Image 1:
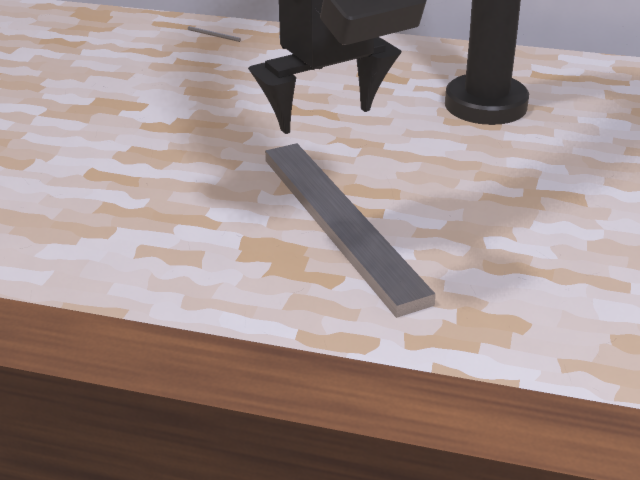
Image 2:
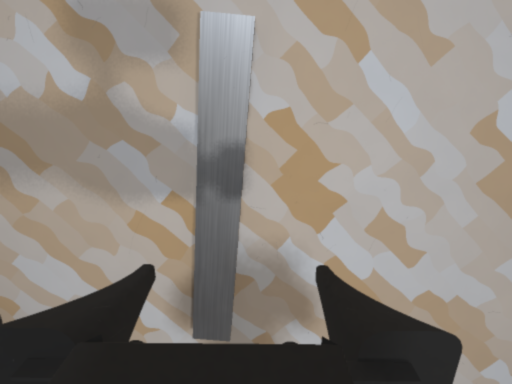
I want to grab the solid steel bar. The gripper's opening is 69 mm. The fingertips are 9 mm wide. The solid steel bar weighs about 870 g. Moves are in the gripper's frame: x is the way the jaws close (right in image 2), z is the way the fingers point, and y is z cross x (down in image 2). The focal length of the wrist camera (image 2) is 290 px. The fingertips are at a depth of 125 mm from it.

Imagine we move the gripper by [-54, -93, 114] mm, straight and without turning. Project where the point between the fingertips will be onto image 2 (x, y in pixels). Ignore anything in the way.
[168, 62]

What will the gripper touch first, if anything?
The solid steel bar
